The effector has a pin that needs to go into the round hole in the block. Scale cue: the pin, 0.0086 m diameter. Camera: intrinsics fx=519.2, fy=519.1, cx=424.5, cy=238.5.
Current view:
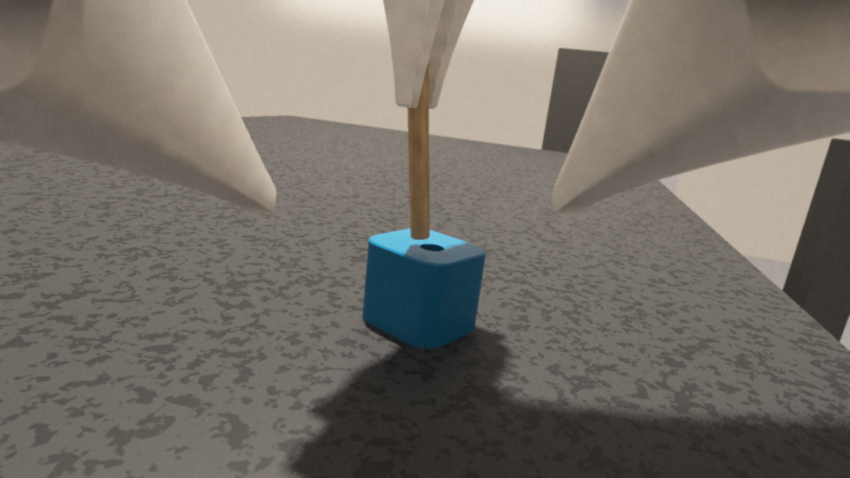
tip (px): (420, 236)
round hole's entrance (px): (432, 247)
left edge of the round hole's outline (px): (419, 246)
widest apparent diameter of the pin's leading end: 19 px
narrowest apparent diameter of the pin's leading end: 8 px
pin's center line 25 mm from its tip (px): (419, 182)
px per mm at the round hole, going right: 2.2
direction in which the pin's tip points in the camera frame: [0.01, 0.92, 0.40]
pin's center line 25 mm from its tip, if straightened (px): (426, 180)
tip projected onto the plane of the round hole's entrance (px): (418, 246)
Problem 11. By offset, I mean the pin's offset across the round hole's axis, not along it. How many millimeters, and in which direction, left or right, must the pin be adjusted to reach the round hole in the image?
5.9 mm, right
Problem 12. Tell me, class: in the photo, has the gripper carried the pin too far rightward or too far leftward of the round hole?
It has carried it too far leftward.
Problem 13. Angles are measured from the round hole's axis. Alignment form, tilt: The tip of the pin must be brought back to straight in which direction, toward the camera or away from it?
The tip must be brought back 8° toward the camera.
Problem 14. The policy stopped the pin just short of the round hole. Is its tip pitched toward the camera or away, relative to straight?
Its tip is pitched away from the camera.
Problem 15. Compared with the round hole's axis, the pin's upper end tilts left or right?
left
